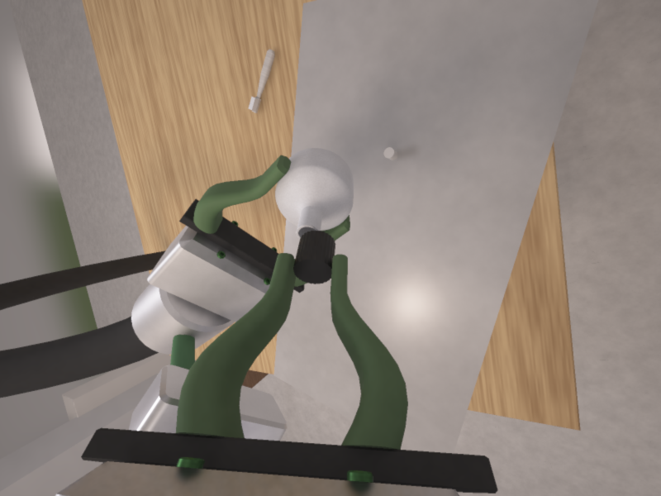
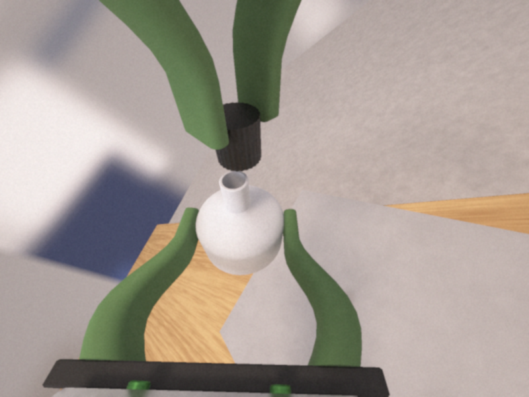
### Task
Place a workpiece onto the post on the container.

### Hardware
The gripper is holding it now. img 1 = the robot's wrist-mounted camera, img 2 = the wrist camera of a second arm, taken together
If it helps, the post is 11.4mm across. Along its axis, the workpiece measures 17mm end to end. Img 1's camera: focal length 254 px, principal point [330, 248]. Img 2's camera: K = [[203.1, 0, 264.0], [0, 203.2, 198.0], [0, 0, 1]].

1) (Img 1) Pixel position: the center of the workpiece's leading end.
[317, 243]

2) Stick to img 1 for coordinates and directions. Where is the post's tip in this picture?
[308, 234]

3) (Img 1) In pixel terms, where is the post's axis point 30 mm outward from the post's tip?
[298, 285]

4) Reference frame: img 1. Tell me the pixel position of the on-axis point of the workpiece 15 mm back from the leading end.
[313, 269]

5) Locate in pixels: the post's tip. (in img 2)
[233, 180]

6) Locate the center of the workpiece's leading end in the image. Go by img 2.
[239, 156]

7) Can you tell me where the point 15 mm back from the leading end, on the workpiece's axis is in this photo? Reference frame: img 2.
[234, 119]

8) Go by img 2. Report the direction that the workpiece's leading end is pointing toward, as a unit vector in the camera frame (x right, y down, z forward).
[0.01, 0.62, 0.78]

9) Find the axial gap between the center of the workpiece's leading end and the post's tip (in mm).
7.6 mm

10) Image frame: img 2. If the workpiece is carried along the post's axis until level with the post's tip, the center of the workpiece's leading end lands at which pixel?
[241, 171]

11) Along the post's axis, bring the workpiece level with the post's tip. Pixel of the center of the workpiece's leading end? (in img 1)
[319, 232]

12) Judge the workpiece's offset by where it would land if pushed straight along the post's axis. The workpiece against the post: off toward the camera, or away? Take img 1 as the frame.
toward the camera

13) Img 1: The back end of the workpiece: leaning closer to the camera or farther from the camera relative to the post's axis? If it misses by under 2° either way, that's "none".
none

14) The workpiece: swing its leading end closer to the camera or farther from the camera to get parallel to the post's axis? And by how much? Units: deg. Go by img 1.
0°

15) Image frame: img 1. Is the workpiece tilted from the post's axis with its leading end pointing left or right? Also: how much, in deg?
Right, 1°
